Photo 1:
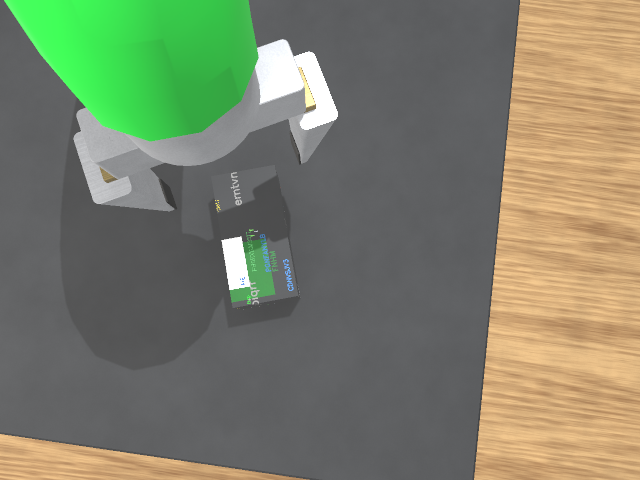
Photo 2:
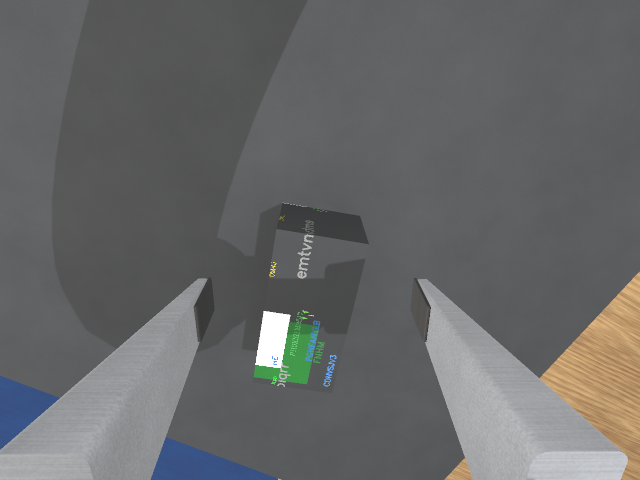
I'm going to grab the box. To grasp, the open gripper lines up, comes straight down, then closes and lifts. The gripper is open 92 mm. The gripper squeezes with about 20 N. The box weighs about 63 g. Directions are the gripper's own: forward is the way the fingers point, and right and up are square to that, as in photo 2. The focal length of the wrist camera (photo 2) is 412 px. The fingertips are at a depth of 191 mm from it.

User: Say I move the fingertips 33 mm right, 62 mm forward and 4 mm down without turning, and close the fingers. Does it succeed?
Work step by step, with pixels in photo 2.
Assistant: Open fingertips: [291, 248] and [442, 248]
Their height above the table: 24 mm
Way in: a finger hits the box at [289, 277].
Answer: No.

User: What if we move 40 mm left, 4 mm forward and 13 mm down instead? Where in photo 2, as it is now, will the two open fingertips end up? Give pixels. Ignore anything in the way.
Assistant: [133, 312] and [324, 312]

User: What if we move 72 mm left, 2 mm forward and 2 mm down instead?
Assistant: [58, 295] and [257, 295]
